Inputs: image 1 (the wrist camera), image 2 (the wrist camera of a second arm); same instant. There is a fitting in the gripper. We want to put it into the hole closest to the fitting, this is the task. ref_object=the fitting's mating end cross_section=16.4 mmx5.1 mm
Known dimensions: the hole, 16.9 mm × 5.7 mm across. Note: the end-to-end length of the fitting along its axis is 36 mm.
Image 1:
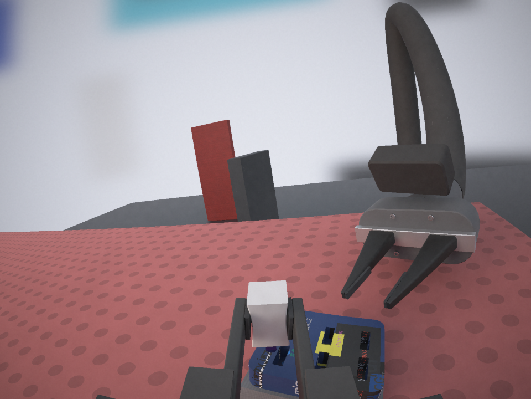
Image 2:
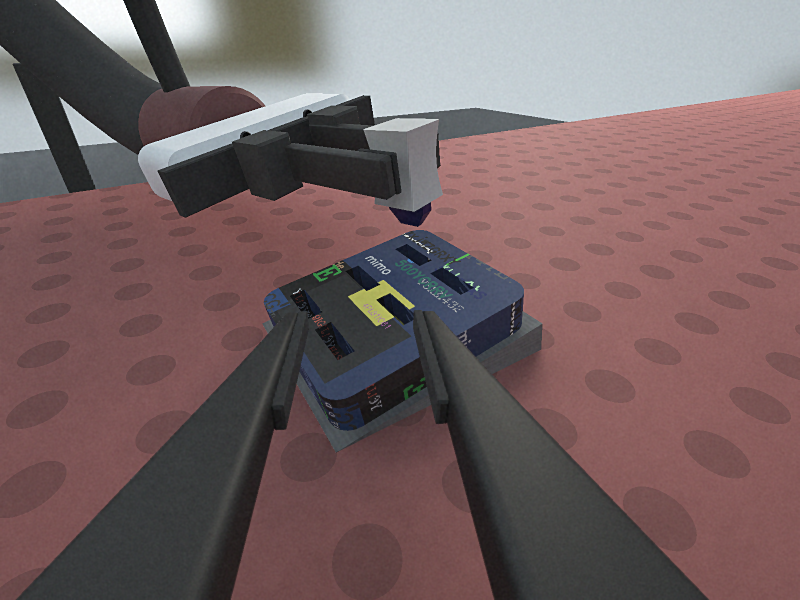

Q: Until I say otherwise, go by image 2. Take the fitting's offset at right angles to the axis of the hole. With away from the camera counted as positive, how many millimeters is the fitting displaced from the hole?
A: 7 mm
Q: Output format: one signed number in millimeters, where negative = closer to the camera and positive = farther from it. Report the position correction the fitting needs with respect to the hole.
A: -7
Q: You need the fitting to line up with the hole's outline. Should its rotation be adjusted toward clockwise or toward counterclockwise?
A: It should be adjusted toward clockwise.
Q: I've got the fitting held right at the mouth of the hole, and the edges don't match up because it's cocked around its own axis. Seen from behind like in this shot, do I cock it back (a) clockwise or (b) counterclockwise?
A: a
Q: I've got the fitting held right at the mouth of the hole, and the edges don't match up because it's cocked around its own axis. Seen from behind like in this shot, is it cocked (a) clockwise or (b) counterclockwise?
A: b
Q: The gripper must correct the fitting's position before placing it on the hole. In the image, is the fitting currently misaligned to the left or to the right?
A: To the right
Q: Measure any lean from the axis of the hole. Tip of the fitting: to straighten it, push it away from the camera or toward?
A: Away
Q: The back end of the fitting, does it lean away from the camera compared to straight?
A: Yes
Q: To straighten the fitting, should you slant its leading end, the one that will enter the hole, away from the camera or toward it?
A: away
